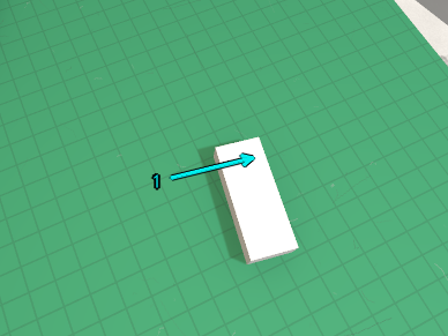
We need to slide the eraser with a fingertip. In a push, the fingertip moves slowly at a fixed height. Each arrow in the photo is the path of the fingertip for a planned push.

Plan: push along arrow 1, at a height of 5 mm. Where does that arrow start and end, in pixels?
From (172, 177) to (252, 158)

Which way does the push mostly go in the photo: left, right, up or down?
right

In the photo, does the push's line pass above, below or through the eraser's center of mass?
Above it

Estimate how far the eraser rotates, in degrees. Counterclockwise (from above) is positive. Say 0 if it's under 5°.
-40
